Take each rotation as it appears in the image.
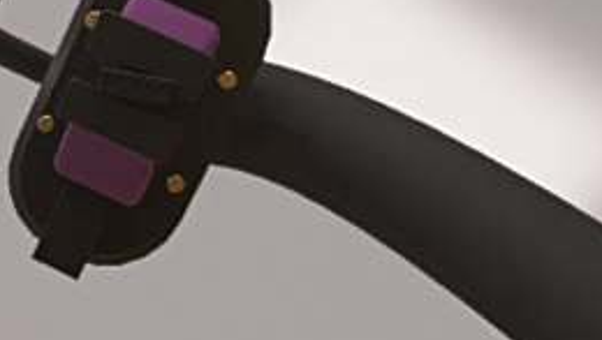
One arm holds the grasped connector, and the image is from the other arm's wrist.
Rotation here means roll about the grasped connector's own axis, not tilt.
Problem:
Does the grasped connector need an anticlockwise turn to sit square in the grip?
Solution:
No
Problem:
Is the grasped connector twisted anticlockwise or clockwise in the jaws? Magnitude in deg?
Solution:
14 deg anticlockwise
